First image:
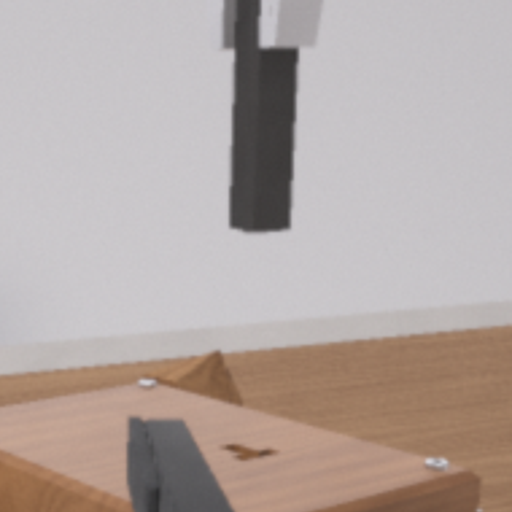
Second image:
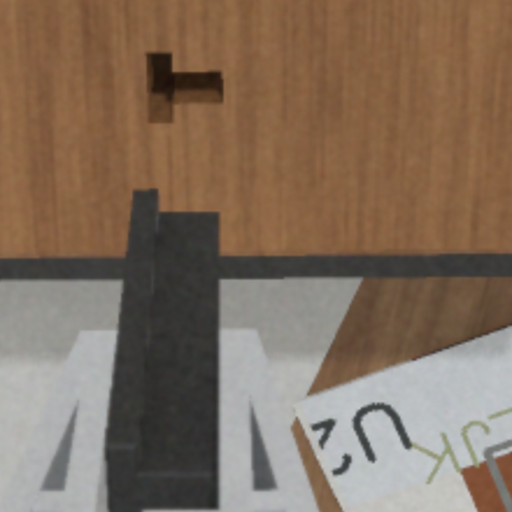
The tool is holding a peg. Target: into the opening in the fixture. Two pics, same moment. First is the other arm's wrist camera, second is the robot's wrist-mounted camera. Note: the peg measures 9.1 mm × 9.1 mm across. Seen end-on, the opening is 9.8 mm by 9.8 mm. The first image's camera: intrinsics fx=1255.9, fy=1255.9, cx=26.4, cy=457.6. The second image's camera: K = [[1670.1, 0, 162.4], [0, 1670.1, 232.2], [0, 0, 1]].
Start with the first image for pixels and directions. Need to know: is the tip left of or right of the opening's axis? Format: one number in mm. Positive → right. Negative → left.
0.2
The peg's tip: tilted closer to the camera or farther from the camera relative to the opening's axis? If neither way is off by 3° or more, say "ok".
ok
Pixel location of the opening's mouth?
(244, 450)
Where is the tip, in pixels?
(253, 230)
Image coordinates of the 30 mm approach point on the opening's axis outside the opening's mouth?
(250, 291)
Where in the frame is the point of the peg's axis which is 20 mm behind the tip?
(258, 114)
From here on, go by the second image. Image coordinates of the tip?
(177, 226)
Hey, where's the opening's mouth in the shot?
(184, 88)
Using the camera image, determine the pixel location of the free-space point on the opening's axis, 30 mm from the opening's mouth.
(179, 182)
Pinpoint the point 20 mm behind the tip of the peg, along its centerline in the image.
(172, 315)
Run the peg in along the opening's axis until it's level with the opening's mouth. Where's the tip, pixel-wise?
(184, 89)
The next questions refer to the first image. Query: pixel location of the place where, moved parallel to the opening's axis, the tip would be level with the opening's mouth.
(245, 450)
